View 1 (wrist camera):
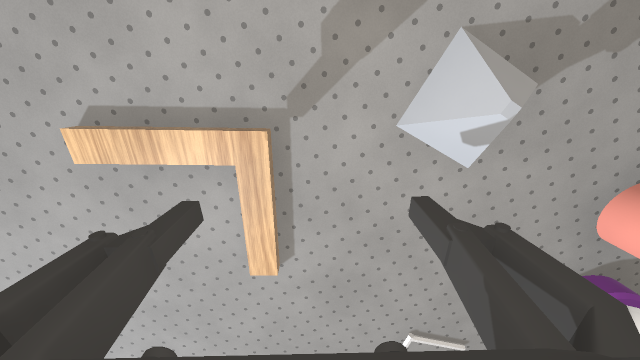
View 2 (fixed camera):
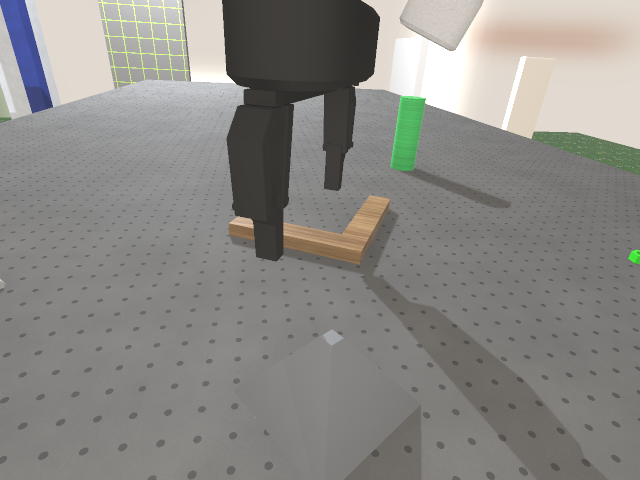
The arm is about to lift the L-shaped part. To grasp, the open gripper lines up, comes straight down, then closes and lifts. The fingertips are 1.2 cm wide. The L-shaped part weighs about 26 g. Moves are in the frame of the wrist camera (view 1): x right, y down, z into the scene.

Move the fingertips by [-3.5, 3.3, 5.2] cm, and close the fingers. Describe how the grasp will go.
It's held firmly, and lifts cleanly.

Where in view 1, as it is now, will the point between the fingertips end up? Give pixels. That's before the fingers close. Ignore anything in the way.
[262, 244]

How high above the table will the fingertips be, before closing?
0.5 cm

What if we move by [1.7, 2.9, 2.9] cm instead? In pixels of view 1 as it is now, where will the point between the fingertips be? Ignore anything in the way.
[335, 249]

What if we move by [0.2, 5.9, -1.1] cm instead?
[308, 343]
